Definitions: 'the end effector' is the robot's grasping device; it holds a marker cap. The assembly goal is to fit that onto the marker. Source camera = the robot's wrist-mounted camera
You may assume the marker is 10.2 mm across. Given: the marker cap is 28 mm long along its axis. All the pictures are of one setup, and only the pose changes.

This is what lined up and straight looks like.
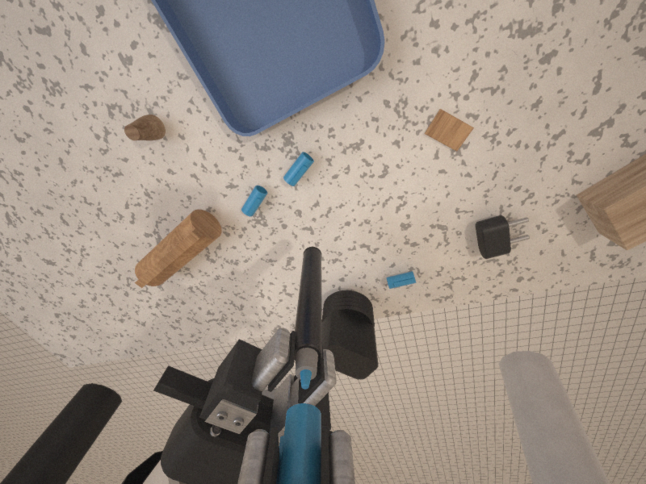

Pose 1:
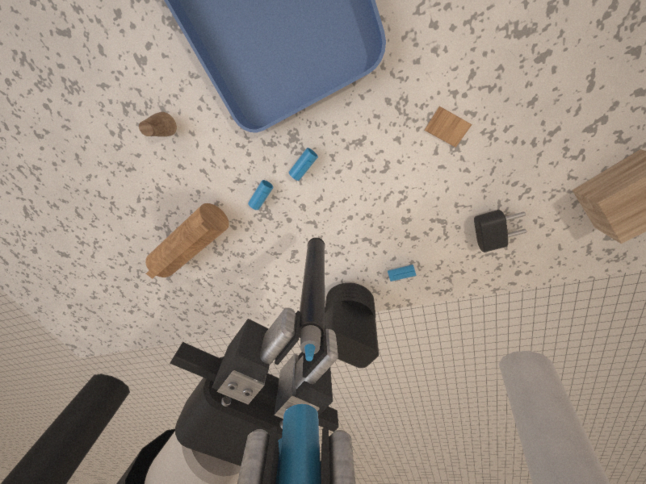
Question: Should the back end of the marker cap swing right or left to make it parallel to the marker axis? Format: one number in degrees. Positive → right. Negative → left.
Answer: -3.6
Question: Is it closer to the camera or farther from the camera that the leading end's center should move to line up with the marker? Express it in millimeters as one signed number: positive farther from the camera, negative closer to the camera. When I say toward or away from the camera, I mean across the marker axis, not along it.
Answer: -3
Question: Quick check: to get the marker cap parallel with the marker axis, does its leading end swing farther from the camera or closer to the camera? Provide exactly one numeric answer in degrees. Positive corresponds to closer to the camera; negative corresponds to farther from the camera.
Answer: 4.0
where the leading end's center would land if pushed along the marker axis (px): [305, 362]
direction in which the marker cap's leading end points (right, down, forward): [-0.06, -0.38, 0.92]

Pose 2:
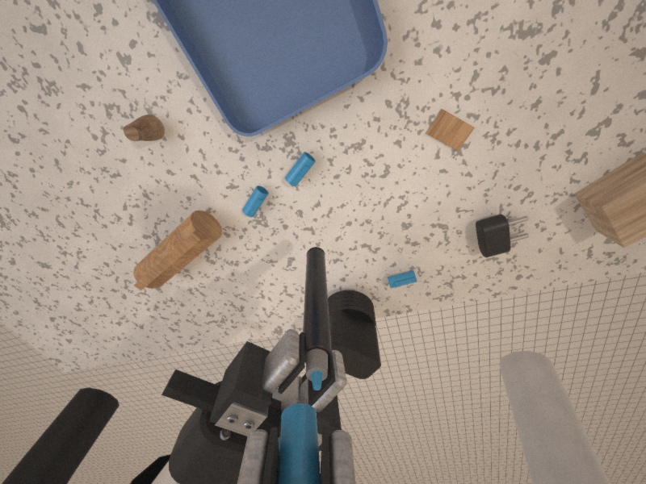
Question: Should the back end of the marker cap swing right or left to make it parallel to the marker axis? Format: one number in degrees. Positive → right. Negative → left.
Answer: -3.5
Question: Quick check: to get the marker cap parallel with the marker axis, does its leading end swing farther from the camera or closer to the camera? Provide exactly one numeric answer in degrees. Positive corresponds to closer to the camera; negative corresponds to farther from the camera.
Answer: 0.0
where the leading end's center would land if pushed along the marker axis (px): [300, 388]
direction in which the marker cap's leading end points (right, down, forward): [-0.09, -0.45, 0.89]

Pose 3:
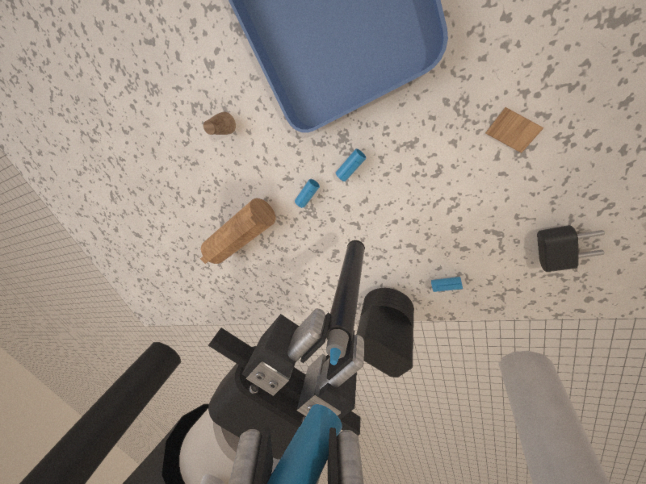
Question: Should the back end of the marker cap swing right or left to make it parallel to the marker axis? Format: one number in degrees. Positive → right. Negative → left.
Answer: 17.3
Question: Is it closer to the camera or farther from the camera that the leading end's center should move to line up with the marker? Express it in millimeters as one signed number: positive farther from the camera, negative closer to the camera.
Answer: 1
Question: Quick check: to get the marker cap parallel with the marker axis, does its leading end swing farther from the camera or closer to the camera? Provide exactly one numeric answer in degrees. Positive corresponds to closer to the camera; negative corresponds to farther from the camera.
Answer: -2.8
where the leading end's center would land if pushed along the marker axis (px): [336, 362]
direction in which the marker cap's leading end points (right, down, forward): [0.48, -0.41, 0.77]

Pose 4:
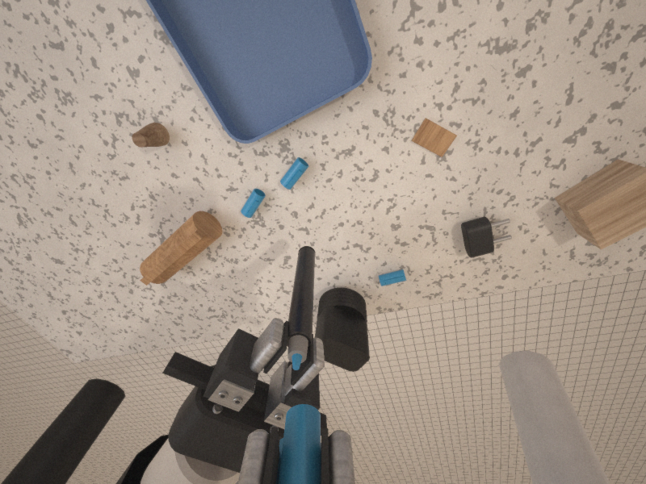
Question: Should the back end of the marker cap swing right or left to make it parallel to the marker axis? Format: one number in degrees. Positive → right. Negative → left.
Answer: -0.1
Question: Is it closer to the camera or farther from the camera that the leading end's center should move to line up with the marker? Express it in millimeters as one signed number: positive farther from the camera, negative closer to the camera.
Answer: 6
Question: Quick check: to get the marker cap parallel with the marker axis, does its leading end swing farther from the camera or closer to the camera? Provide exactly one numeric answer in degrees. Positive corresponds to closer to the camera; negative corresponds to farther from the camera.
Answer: 5.3
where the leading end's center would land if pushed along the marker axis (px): [306, 359]
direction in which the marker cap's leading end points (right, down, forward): [-0.02, -0.36, 0.93]

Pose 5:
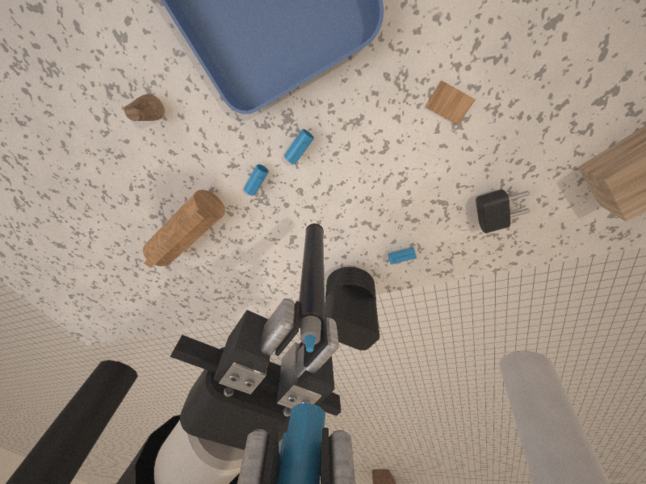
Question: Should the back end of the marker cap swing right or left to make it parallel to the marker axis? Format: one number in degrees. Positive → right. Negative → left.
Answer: 6.1
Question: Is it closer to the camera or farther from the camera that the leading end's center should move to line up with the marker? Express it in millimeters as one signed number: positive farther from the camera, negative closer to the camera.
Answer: -4
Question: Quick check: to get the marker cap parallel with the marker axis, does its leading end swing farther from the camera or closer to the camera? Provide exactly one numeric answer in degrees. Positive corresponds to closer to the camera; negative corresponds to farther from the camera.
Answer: 0.2
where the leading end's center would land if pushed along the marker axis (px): [310, 355]
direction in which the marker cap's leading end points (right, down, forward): [0.10, -0.50, 0.86]

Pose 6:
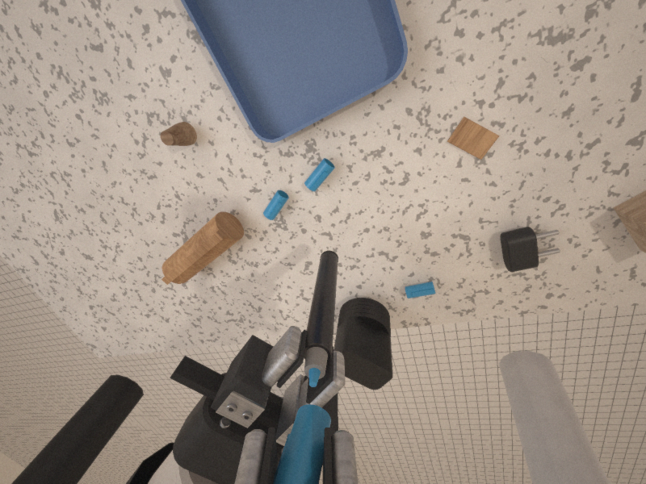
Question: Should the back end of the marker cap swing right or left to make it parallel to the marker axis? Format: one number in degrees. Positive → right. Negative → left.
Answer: 8.0
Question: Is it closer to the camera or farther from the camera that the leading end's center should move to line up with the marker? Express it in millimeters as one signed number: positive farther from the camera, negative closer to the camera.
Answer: -1
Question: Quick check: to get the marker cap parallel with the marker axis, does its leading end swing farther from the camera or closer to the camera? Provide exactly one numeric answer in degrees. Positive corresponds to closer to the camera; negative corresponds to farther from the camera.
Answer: 2.3
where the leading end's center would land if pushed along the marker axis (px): [317, 387]
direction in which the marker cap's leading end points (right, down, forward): [0.22, -0.36, 0.91]

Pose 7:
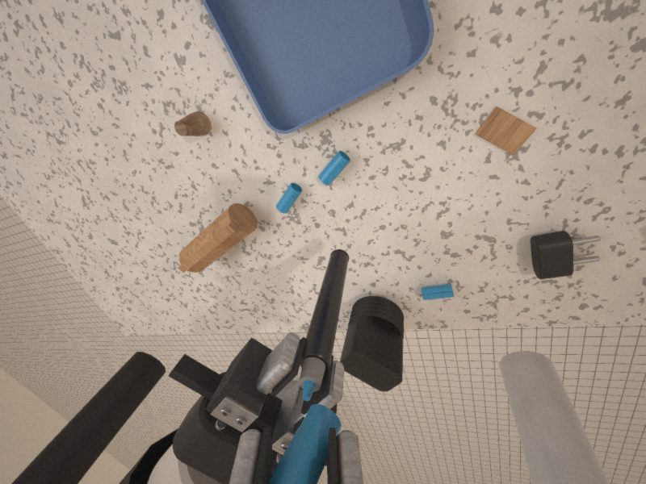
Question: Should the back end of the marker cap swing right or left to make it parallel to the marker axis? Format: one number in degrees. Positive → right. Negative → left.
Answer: 17.1
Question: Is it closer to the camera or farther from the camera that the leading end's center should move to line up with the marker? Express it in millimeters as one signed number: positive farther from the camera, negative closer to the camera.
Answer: 1
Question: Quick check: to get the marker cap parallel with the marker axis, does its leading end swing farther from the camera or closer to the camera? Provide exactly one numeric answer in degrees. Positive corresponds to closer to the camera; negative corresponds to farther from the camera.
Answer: -3.4
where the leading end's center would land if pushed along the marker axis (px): [328, 402]
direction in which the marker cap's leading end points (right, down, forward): [0.46, -0.42, 0.78]
